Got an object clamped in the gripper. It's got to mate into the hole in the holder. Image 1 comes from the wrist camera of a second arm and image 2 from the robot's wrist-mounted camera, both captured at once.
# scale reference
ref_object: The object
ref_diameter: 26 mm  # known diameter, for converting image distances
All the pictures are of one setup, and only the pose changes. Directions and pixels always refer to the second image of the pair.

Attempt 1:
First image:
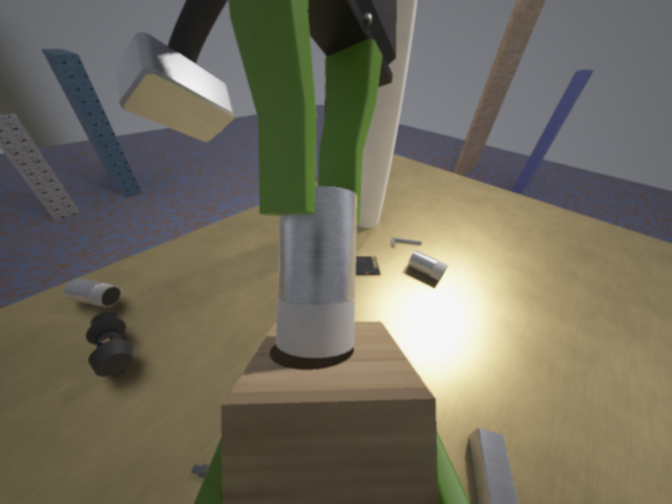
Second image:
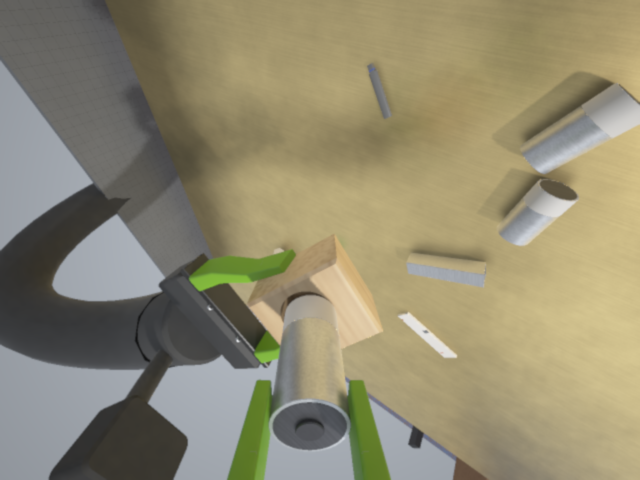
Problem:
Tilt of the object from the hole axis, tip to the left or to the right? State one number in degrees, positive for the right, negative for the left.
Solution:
-3
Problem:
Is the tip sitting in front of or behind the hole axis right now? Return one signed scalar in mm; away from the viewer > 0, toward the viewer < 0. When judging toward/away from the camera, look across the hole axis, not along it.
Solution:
-0.2
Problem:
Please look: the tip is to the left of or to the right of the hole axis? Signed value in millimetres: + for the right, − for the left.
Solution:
2.0
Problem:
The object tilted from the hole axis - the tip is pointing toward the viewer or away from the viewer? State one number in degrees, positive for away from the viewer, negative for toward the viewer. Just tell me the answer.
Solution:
-1
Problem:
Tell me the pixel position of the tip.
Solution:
(310, 316)
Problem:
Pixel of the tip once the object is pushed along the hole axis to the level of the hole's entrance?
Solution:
(310, 314)

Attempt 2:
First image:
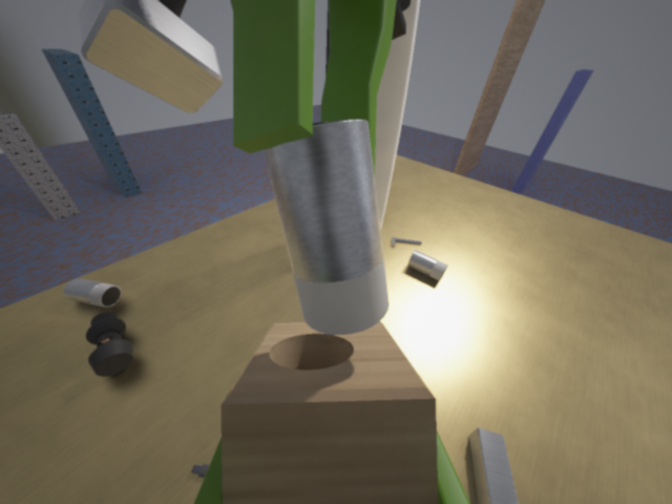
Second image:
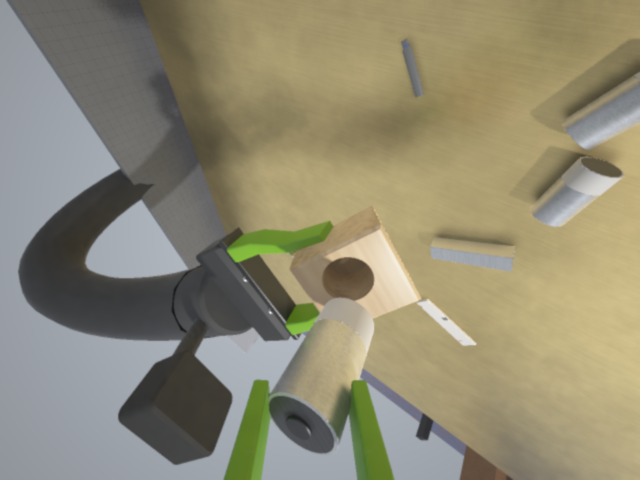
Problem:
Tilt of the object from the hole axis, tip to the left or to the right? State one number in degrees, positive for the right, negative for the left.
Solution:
20
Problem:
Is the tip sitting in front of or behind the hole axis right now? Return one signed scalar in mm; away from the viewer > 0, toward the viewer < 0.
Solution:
12.7
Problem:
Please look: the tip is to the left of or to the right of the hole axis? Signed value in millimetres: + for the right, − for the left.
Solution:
-1.6
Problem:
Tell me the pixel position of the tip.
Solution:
(347, 319)
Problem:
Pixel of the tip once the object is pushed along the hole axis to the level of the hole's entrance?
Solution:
(346, 300)

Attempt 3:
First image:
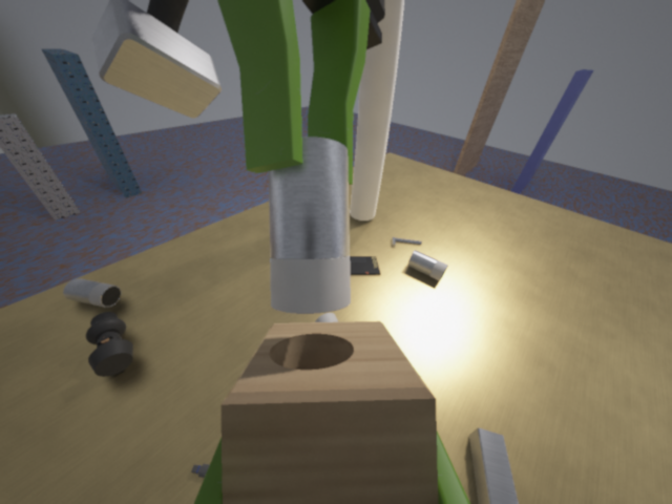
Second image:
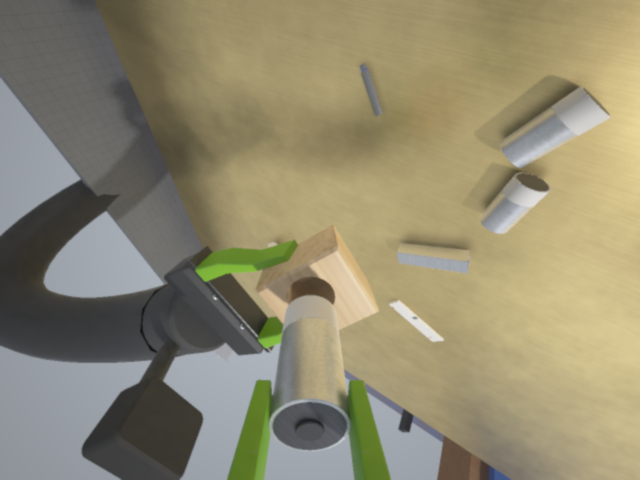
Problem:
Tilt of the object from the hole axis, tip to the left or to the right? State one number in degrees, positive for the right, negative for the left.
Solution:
0
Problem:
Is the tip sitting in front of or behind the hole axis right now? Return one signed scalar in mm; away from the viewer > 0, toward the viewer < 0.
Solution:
0.0
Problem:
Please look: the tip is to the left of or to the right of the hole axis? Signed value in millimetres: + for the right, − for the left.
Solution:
0.0
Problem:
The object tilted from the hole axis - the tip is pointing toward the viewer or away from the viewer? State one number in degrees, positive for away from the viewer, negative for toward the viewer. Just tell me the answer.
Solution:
0
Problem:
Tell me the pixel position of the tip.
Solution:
(310, 316)
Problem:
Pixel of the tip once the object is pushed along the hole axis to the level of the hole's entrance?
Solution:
(310, 297)

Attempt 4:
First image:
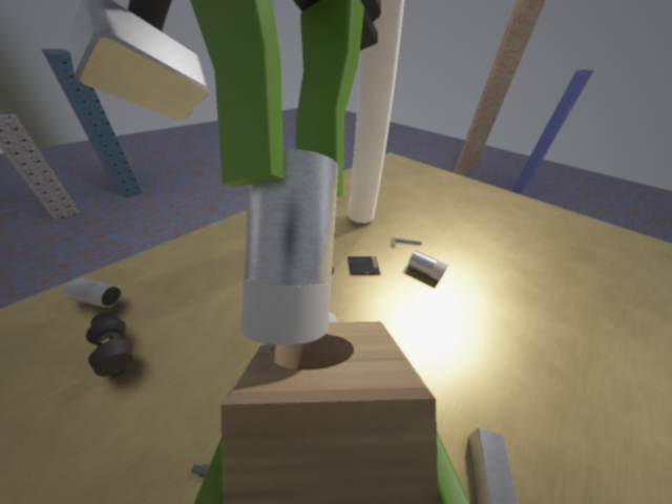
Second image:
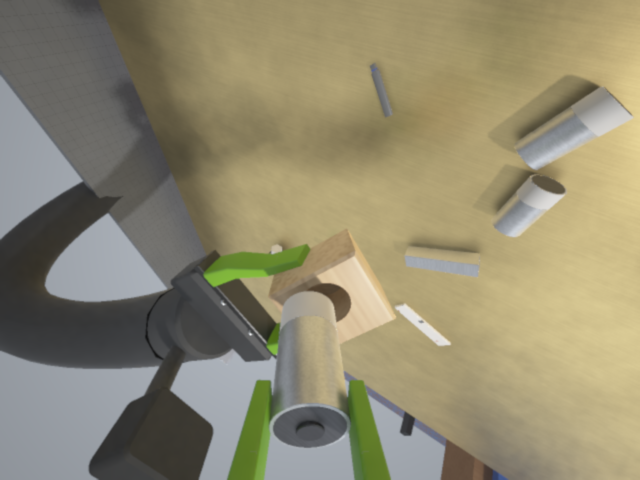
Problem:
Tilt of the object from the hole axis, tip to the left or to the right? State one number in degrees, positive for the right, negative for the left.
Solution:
-1
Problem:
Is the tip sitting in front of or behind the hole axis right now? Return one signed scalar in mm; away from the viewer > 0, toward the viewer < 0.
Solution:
-3.6
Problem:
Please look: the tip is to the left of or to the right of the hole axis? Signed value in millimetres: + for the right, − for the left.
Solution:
-9.3
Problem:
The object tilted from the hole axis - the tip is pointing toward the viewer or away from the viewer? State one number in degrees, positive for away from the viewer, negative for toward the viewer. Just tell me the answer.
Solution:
-5
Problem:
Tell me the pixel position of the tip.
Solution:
(308, 311)
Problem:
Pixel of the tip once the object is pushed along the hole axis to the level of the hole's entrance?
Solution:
(308, 299)

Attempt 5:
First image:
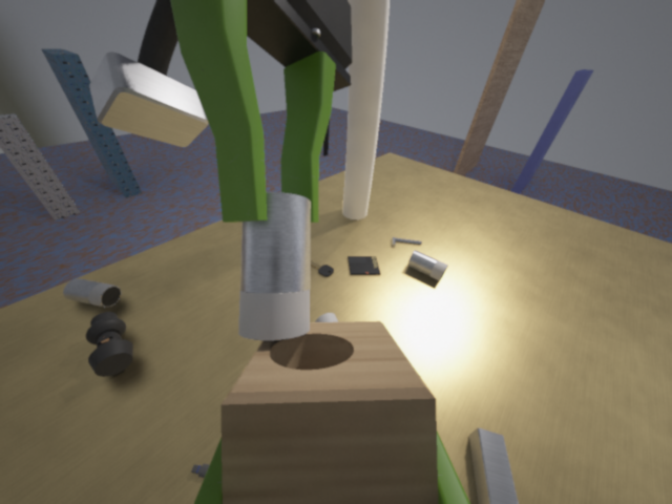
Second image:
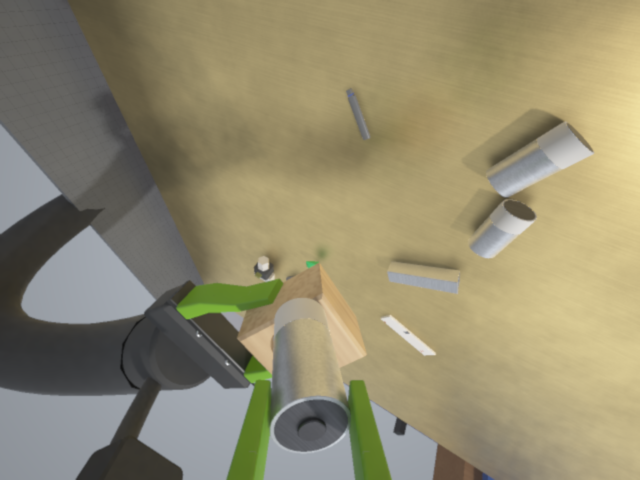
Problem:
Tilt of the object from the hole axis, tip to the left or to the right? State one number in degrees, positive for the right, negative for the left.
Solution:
-5
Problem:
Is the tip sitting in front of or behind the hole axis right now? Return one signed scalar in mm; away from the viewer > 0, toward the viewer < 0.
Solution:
-18.9
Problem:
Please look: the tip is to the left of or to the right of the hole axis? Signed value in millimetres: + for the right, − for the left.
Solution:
1.9
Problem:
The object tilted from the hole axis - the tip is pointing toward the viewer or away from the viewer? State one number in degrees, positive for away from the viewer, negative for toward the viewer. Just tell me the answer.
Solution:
2
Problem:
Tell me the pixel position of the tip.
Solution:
(300, 319)
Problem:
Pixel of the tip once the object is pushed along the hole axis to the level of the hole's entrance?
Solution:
(300, 316)

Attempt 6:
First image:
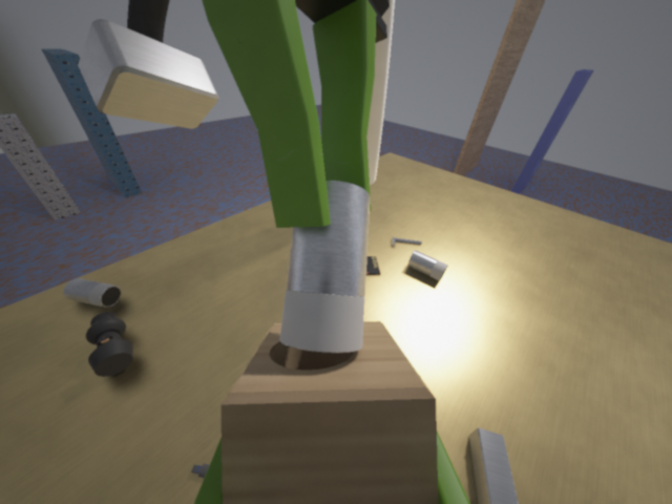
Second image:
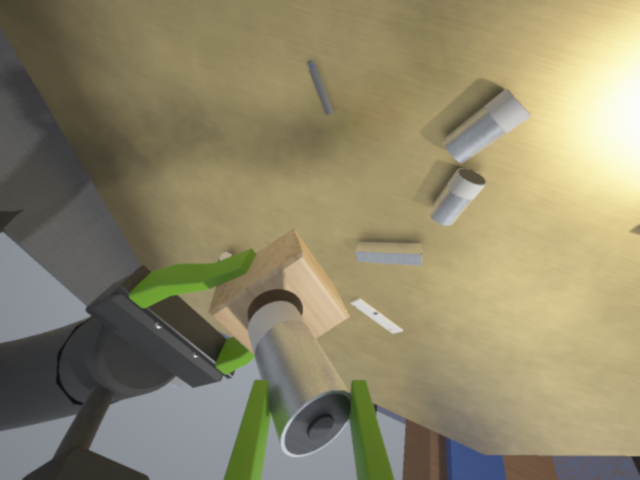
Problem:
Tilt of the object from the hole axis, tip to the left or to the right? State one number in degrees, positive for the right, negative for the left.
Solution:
-13
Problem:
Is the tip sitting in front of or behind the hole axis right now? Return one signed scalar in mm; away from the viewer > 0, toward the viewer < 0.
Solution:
4.3
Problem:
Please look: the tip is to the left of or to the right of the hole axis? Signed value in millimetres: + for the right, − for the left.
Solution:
-1.2
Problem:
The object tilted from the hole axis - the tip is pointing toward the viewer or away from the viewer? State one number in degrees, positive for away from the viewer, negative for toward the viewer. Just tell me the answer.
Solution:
1
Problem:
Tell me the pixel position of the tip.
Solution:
(274, 323)
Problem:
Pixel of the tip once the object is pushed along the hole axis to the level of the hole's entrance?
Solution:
(274, 319)
